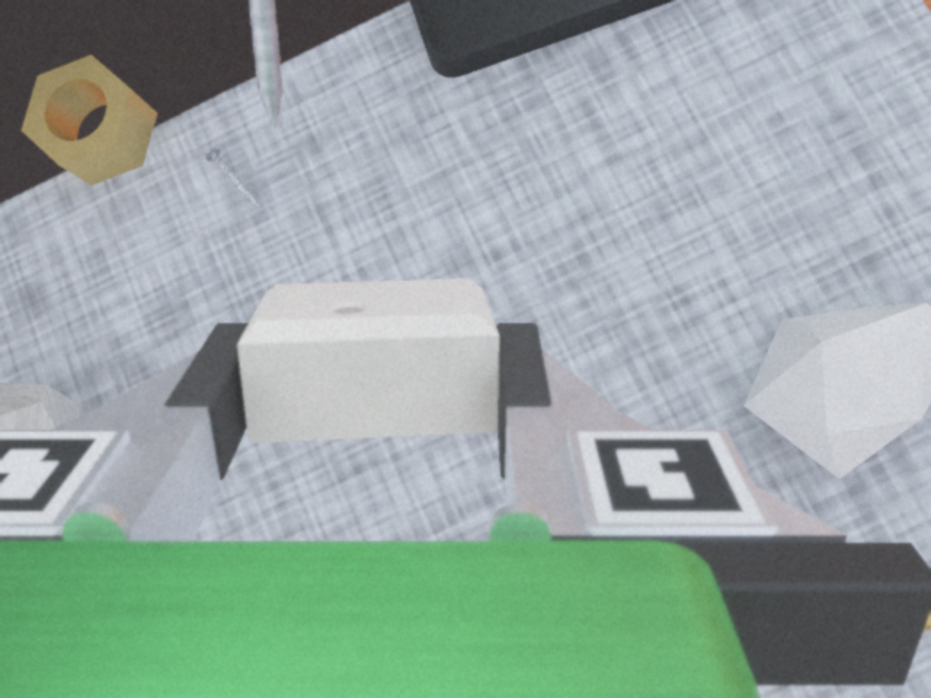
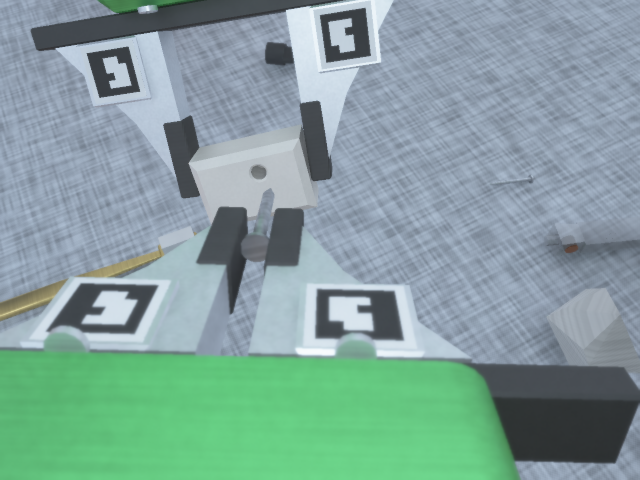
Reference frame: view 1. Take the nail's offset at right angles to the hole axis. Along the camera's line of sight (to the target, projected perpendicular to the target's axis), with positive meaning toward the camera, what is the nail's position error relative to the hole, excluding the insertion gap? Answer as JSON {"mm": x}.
{"mm": 2.7}

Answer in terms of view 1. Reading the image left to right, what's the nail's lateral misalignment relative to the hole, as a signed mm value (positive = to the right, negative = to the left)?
-7.4 mm

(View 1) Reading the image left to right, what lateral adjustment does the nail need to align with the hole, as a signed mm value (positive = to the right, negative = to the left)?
+7.4 mm

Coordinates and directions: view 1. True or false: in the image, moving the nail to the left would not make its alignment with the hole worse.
False
